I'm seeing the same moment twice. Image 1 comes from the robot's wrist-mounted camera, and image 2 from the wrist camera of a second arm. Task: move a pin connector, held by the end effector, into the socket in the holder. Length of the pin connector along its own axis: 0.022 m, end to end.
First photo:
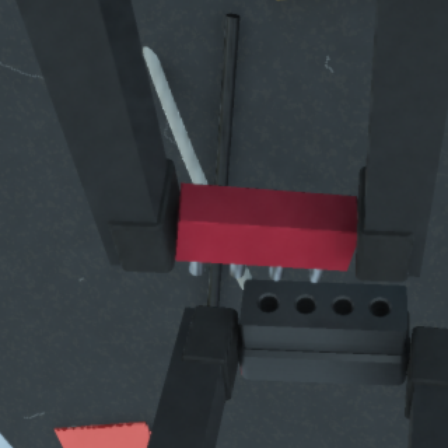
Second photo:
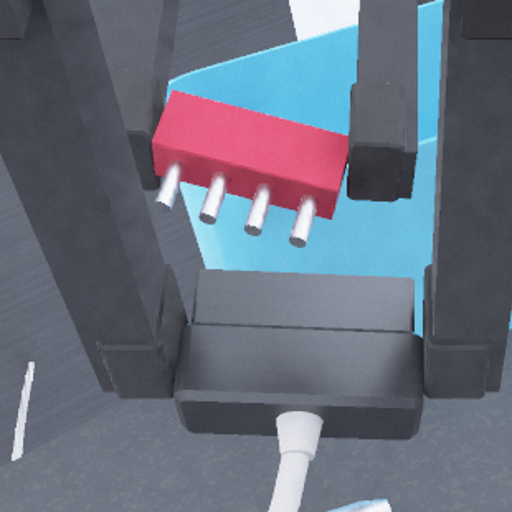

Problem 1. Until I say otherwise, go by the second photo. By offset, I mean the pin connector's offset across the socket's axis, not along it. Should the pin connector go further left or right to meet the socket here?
right
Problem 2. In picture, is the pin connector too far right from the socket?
No
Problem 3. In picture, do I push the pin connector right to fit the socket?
Yes
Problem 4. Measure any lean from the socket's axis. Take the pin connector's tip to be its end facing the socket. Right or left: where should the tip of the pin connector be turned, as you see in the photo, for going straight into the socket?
right
